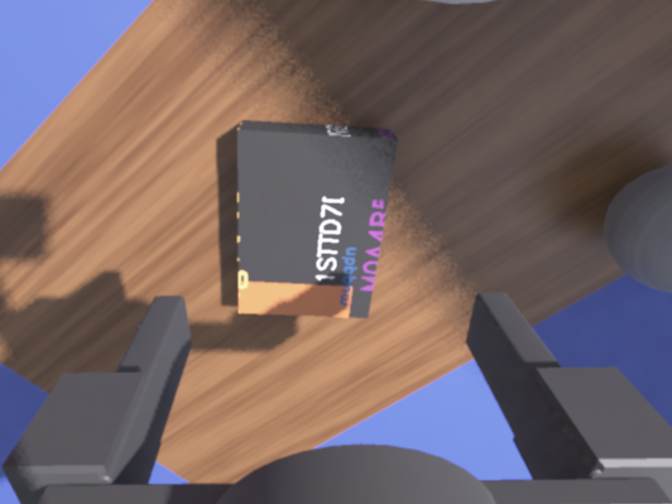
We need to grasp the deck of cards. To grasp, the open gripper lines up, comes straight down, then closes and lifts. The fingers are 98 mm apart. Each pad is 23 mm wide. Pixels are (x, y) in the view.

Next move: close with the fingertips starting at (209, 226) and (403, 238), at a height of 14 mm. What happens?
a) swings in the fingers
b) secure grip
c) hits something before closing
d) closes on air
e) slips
b
